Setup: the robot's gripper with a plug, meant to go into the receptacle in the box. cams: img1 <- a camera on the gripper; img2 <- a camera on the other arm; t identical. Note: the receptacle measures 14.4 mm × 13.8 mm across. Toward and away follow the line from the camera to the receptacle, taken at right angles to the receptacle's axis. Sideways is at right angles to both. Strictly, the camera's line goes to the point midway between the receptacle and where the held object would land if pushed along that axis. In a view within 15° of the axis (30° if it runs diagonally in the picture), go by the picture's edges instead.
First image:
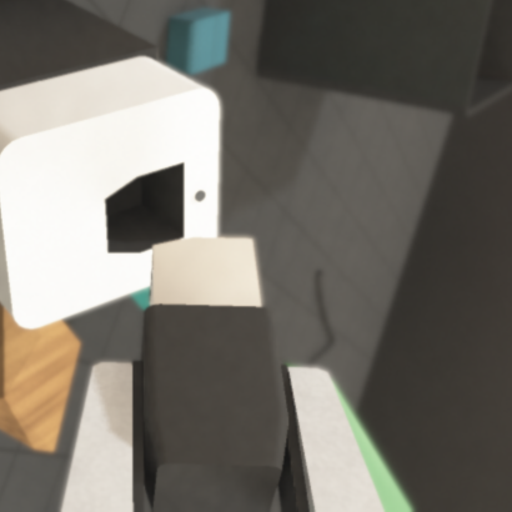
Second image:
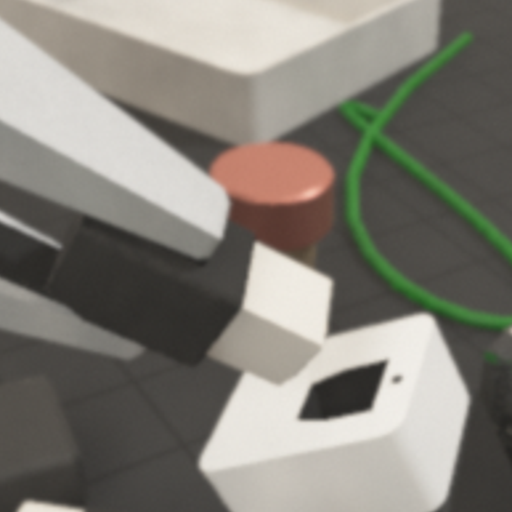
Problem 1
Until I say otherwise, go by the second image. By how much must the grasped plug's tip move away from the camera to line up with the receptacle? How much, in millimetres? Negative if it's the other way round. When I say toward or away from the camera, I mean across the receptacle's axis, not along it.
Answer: 3.2
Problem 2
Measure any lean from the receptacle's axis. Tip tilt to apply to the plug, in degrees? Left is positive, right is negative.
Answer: +34°
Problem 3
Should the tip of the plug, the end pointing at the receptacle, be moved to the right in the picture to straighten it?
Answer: No
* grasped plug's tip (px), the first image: (198, 267)
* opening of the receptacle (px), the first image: (146, 213)
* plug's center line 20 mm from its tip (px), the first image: (206, 381)
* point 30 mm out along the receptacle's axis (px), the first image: (269, 309)
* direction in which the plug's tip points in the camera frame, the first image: [0.01, -0.69, 0.72]
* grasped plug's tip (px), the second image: (305, 339)
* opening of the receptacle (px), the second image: (341, 392)
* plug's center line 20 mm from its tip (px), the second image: (182, 281)
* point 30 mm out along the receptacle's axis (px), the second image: (253, 233)
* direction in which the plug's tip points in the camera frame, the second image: [0.82, 0.36, 0.45]
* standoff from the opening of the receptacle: 12.9 mm
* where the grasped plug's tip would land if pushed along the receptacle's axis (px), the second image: (341, 404)
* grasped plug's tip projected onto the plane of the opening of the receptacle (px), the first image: (151, 229)
